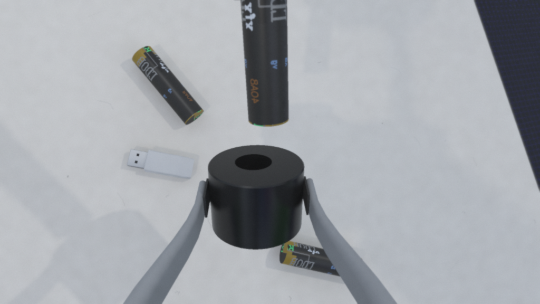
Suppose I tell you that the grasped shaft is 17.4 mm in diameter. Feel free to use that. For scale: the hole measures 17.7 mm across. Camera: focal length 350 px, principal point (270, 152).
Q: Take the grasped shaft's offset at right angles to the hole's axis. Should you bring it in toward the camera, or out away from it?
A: Out away from it

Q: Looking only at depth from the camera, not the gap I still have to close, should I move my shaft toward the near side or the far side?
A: Toward the far side.
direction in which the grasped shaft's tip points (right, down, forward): [0.04, 0.91, 0.42]
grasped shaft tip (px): (268, 119)

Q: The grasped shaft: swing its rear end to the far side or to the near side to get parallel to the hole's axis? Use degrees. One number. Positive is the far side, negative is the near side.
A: 0.9

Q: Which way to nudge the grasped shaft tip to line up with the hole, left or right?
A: left

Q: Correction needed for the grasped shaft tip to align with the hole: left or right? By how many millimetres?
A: 6.9 mm left
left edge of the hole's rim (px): (234, 161)
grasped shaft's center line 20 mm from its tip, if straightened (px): (268, 72)
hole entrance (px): (253, 161)
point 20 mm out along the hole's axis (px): (252, 121)
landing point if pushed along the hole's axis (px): (268, 168)

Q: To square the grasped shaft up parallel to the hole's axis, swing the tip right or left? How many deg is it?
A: 2.4° left
